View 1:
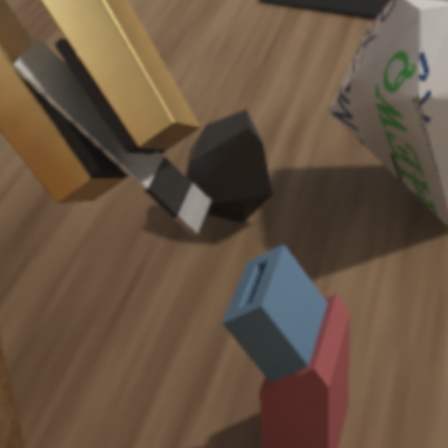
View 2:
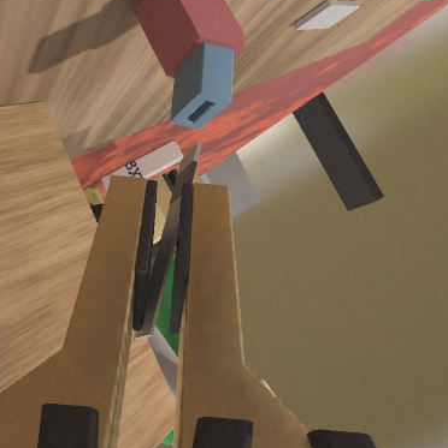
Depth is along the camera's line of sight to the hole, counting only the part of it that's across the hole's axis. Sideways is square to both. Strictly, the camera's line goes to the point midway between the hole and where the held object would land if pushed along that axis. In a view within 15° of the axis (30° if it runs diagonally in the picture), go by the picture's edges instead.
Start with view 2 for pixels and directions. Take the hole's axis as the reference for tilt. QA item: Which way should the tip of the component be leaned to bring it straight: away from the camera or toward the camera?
The tip should be leaned 3° toward the camera.
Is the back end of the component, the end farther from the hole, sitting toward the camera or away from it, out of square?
Toward the camera
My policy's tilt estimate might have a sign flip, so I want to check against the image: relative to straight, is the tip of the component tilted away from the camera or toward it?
The tip is tilted away from the camera.
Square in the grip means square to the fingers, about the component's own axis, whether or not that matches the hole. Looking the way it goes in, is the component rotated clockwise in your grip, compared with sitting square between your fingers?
Yes
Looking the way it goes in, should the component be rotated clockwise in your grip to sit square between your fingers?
No
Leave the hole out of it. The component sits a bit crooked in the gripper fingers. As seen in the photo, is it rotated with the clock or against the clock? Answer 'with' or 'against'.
with
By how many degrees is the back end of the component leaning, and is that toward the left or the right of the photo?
10°, toward the left.
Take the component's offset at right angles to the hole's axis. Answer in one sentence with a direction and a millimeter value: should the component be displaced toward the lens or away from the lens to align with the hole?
It should be displaced 5.7 mm away from the lens.
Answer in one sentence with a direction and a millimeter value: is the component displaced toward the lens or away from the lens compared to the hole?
It is displaced 5.7 mm toward the lens.
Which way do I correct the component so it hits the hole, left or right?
right
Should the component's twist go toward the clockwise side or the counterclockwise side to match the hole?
clockwise
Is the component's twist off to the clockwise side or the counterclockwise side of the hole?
counterclockwise
